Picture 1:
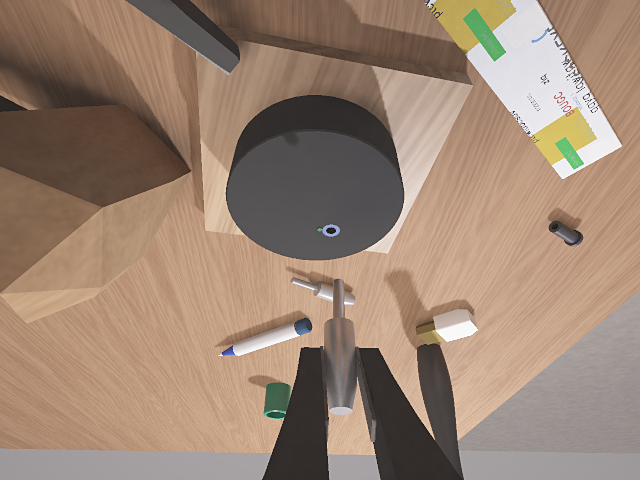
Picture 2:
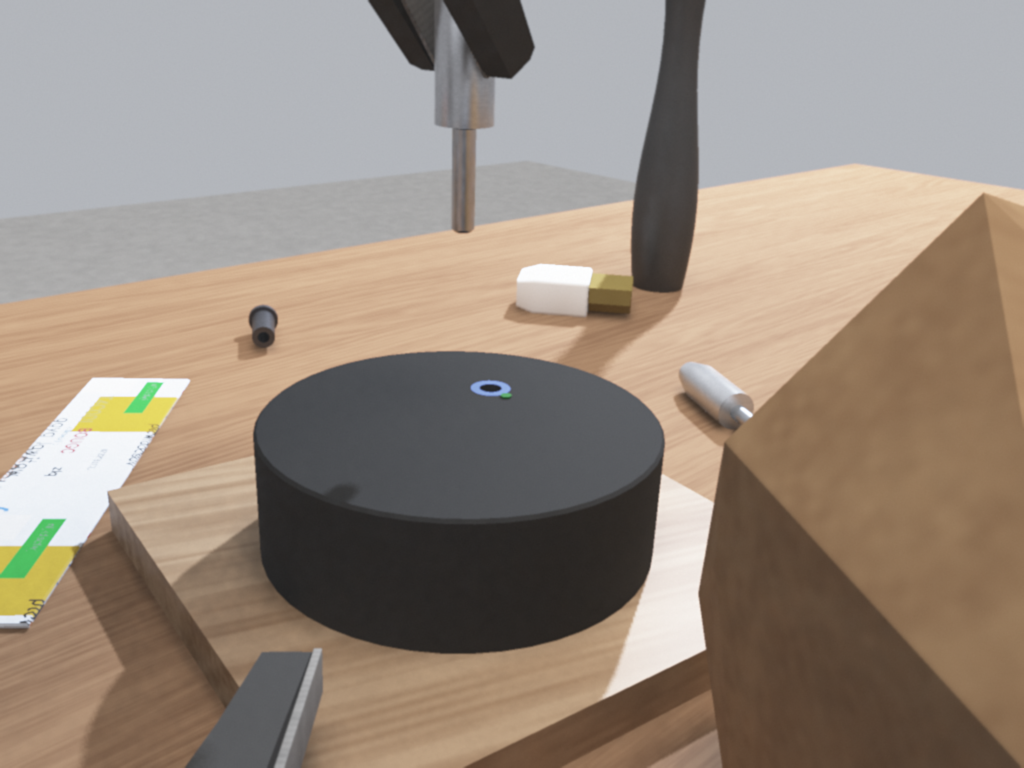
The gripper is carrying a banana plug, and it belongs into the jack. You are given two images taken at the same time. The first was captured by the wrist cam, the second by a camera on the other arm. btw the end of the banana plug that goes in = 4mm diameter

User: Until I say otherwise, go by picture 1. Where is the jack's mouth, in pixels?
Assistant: (331, 230)
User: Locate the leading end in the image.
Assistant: (338, 280)
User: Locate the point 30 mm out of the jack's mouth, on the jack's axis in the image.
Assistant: (332, 290)
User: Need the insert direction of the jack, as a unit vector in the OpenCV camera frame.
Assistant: [0.00, -0.75, 0.66]
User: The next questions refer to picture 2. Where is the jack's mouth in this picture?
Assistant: (490, 388)
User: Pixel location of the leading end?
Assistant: (462, 231)
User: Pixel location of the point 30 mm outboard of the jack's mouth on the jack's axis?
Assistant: (496, 229)
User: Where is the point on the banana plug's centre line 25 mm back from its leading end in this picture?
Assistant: (465, 80)
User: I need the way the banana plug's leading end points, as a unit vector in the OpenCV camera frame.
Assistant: [-0.03, 0.92, 0.39]
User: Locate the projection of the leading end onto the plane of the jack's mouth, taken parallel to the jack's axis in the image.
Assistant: (459, 393)
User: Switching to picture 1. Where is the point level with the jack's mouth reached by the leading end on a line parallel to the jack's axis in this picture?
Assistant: (336, 220)
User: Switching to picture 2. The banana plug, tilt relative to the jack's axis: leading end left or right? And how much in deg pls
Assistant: 0 deg
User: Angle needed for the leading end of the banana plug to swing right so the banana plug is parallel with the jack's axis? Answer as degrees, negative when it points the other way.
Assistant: 0
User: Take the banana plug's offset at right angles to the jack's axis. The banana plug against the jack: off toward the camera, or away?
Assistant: toward the camera
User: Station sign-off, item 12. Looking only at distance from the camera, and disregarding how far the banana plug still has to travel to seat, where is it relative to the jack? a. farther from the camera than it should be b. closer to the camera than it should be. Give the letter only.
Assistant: b
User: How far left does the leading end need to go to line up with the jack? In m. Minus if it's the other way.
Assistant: -0.006
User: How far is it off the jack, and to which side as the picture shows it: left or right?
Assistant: 6 mm to the left
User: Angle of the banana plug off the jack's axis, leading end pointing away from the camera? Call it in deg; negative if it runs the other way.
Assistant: 1
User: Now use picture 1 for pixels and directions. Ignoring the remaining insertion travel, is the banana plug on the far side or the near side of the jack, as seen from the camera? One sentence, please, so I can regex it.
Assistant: It is on the near side.
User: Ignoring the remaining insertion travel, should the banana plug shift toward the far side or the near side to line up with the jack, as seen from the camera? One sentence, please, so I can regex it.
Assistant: It should shift toward the far side.
